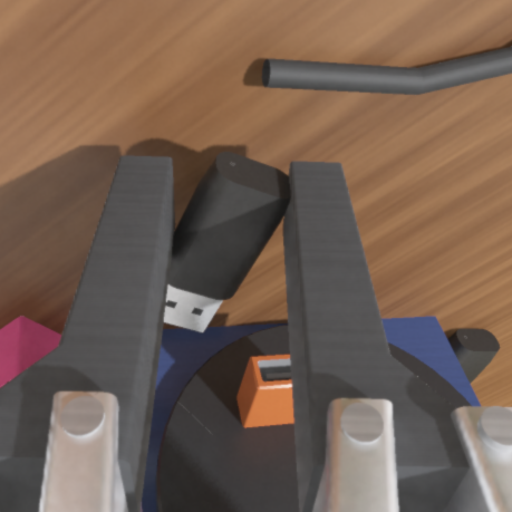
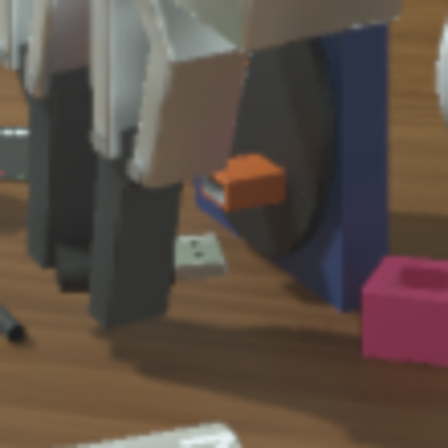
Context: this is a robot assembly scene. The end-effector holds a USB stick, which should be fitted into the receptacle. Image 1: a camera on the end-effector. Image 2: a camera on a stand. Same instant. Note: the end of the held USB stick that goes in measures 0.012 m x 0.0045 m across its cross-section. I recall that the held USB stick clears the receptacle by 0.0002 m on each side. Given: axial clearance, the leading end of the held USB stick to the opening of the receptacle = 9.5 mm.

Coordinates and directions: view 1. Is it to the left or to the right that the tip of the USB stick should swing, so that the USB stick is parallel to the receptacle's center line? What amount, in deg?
12° right
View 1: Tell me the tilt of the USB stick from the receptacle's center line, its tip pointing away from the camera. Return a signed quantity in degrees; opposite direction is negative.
-5
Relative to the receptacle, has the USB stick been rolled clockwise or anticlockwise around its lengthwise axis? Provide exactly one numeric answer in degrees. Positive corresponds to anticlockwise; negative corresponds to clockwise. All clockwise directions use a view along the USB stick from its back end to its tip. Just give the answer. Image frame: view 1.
-12
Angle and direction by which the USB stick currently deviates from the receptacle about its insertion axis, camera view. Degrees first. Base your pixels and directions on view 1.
12° clockwise
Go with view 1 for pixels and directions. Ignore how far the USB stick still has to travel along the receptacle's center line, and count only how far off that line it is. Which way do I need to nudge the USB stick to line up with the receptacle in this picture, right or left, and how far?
Right, 25.0 mm
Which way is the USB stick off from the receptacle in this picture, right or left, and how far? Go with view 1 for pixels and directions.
Left, 25.0 mm
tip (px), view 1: (175, 316)
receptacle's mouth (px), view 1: (288, 369)
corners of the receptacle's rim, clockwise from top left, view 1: (257, 360), (313, 357), (319, 377), (262, 382)
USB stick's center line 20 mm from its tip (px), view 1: (213, 249)
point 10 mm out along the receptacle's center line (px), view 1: (300, 340)
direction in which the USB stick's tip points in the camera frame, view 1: [-0.40, 0.71, 0.58]
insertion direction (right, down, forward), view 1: [-0.18, 0.74, 0.64]
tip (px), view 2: (220, 255)
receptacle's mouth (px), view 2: (213, 187)
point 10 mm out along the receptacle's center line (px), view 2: (175, 194)
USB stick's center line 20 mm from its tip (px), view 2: (135, 262)
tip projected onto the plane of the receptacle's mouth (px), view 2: (257, 248)
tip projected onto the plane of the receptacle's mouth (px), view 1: (169, 345)
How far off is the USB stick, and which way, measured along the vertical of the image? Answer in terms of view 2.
16.1 mm toward the bottom
